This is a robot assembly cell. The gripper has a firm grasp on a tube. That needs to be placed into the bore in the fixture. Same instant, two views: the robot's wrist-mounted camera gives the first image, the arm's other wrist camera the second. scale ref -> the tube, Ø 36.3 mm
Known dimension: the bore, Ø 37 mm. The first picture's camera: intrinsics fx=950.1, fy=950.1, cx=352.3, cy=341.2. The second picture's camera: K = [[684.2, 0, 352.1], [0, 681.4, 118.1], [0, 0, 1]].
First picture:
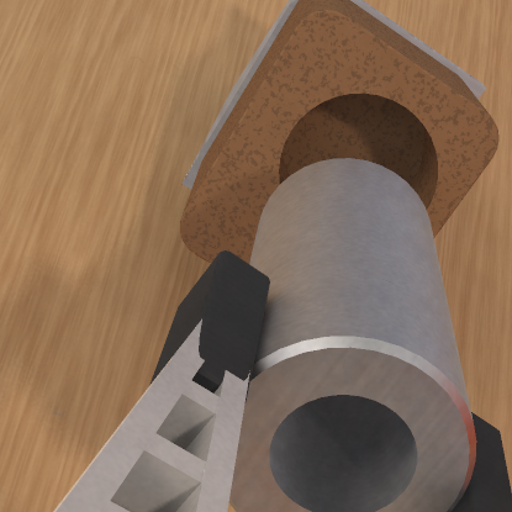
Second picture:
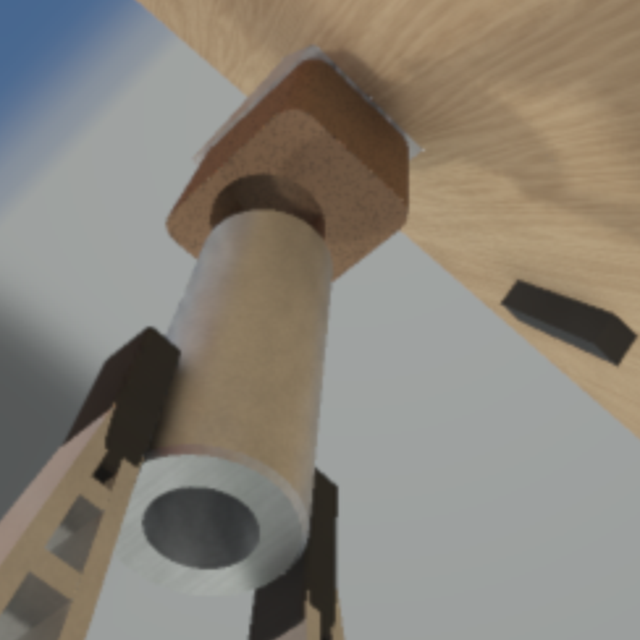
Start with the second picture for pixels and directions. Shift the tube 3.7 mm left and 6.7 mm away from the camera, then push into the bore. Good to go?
No. Swing the tube's rear end 2° left and 2° away from the camera, pivoting on its leading end. Then make that move, and slide it straight in.
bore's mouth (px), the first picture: (358,174)
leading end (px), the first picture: (344,243)
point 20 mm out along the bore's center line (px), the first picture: (363,200)
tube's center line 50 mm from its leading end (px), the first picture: (344,361)
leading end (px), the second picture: (266,267)
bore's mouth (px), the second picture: (267,225)
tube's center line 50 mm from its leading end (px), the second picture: (231,407)
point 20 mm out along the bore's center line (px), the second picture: (254,262)
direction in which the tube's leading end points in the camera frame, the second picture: [0.03, -0.37, 0.93]
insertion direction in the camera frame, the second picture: [0.08, -0.40, 0.92]
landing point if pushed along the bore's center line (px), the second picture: (284,212)
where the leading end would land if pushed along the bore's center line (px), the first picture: (339,200)

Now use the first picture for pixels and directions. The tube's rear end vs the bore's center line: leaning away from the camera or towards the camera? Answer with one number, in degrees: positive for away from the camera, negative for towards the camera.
2

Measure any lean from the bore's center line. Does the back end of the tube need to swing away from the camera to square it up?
No
